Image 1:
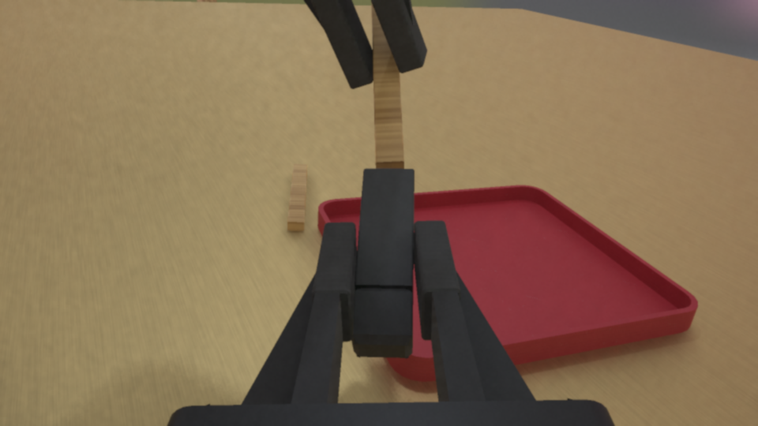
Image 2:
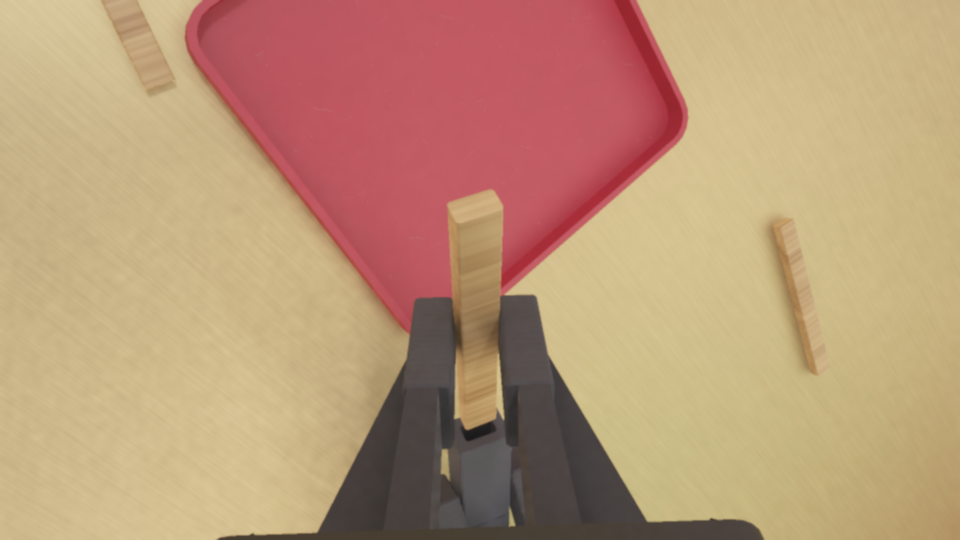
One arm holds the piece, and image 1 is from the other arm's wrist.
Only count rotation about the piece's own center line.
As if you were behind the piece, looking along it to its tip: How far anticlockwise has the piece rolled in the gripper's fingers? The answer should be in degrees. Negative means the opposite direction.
21.3

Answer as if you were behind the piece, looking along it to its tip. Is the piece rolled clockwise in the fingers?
no

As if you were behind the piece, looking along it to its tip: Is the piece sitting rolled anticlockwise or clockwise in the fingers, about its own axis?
anticlockwise
